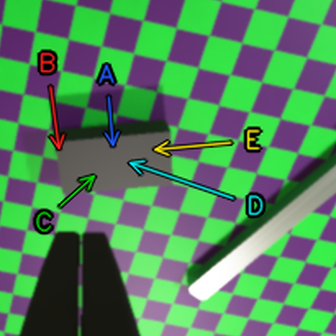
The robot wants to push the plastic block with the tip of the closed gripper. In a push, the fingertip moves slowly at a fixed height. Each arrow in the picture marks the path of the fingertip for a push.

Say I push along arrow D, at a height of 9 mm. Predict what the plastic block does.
It slides along with almost no turn.
